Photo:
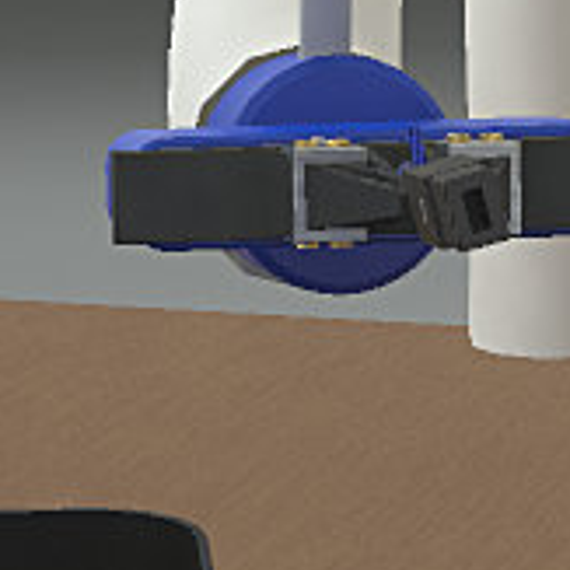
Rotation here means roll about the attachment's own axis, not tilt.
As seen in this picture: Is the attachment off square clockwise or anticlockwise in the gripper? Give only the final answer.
Anticlockwise
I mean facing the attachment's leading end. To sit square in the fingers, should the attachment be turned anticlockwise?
No
